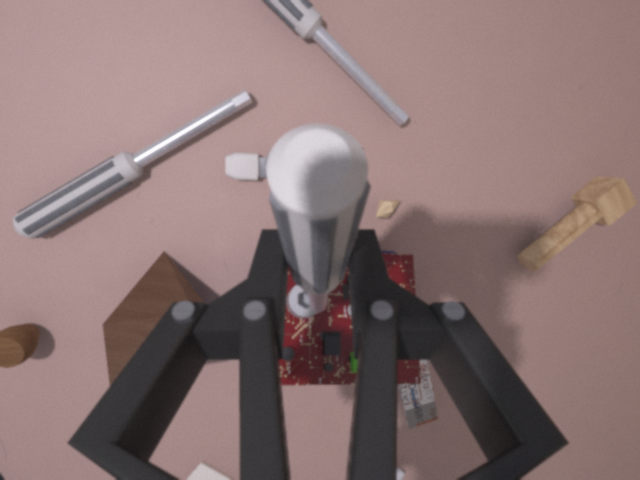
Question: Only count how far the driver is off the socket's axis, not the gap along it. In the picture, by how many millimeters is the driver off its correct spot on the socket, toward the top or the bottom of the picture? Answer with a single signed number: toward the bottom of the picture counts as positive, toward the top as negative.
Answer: +4.1 mm

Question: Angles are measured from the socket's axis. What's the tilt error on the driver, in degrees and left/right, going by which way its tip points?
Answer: 11.2° right

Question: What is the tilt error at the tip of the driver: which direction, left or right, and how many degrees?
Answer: Right, 11.2°

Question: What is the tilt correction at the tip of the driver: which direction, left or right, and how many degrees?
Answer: Left, 11.2°

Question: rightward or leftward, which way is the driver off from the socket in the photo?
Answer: rightward

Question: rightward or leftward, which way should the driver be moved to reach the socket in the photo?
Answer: leftward

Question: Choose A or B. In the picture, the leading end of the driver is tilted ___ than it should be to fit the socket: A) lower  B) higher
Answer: A

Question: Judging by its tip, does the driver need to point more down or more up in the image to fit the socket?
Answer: up
